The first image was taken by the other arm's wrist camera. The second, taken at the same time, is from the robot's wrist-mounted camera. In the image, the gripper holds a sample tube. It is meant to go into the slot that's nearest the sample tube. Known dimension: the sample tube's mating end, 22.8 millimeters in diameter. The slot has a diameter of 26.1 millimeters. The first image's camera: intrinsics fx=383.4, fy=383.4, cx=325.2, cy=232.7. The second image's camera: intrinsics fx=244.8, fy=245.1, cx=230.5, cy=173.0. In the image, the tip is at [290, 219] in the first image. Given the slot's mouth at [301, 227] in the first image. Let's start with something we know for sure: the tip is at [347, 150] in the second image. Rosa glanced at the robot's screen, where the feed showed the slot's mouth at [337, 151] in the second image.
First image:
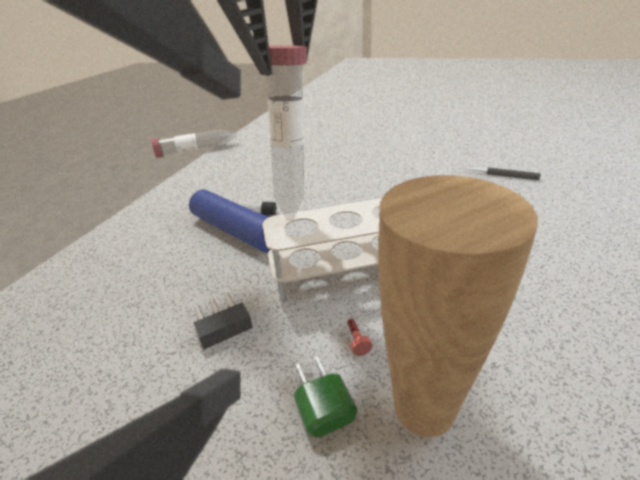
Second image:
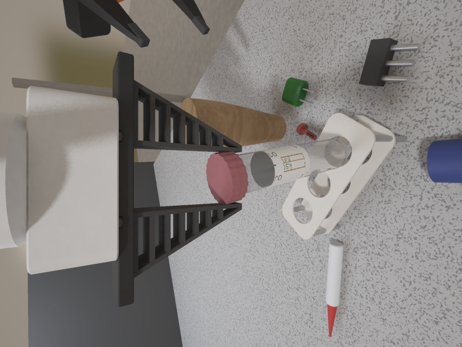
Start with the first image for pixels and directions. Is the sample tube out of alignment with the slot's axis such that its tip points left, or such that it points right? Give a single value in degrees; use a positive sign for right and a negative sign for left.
-5
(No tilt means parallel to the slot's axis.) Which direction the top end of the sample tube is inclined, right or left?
It is inclined to the right.
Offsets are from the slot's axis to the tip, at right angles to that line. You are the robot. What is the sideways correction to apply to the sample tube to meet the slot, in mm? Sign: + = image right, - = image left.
+7.8 mm
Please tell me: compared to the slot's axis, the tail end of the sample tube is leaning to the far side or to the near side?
Far side
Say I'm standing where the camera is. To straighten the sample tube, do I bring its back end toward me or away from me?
Toward
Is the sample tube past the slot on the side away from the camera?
Yes
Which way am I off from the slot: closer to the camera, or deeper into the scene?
Deeper into the scene.
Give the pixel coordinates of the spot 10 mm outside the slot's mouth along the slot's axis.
[300, 215]
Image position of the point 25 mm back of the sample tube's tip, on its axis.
[288, 189]
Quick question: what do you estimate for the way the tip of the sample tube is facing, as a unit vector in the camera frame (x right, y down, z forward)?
[-0.01, 0.88, 0.48]
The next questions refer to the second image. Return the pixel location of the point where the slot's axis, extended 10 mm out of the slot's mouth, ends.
[329, 151]
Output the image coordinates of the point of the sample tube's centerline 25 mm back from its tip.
[328, 154]
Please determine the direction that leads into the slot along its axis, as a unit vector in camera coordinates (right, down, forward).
[0.85, -0.06, 0.52]
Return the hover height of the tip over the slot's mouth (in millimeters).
2.7
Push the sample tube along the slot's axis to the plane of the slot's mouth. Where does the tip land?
[350, 150]
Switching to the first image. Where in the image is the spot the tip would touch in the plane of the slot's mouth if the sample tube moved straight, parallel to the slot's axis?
[290, 222]
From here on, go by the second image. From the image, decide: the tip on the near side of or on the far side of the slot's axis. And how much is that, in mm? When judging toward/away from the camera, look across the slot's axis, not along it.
11.4 mm to the near side
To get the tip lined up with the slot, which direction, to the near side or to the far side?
Far side
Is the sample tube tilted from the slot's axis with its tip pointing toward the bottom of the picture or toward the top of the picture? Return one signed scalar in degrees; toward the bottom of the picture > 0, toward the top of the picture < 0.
-7
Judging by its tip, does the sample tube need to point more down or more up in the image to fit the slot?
down
